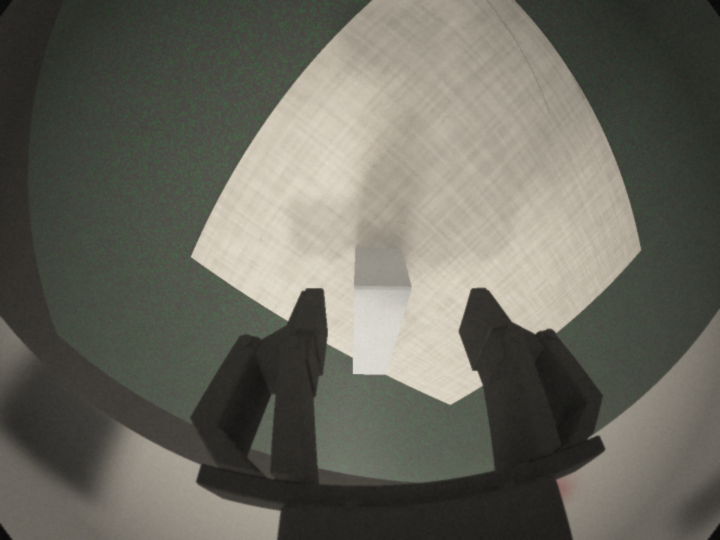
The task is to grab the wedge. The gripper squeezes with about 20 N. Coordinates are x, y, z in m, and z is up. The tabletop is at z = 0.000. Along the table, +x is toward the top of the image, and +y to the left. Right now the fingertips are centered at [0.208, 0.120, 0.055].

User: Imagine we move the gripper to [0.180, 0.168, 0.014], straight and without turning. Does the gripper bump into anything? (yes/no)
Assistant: yes

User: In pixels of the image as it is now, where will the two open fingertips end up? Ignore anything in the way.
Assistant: [259, 301] and [353, 303]

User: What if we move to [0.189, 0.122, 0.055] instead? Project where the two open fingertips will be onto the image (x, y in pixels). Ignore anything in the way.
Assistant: [323, 344] and [448, 342]

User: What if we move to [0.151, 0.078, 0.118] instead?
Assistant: [423, 500] and [535, 475]

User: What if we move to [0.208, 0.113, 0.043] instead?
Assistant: [344, 295] and [470, 294]

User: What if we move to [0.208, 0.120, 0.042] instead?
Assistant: [329, 293] and [455, 293]

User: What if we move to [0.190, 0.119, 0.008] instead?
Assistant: [337, 282] and [434, 282]

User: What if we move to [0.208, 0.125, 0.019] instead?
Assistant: [322, 267] and [433, 267]
